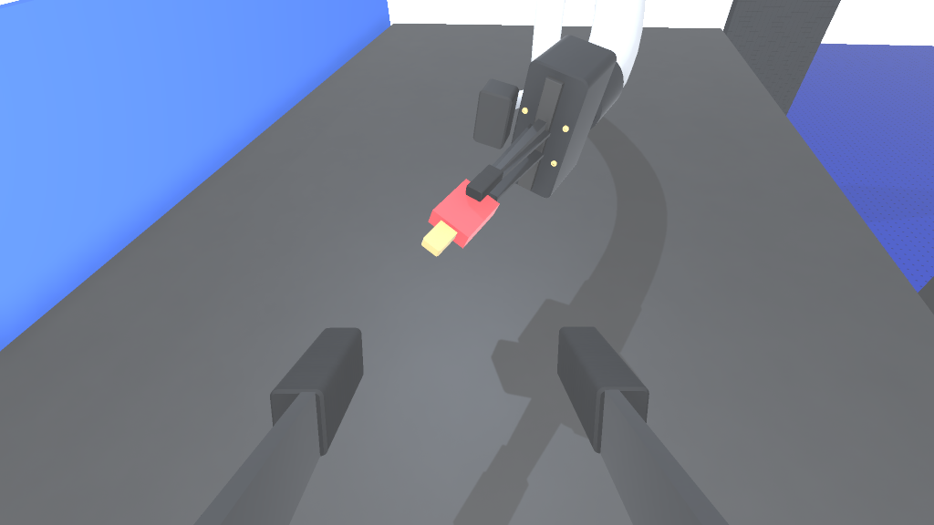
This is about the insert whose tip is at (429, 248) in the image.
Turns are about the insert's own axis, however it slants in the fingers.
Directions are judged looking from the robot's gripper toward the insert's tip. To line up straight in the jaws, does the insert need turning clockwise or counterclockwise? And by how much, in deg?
clockwise, 13 deg
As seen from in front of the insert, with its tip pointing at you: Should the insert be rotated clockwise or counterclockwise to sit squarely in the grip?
counterclockwise
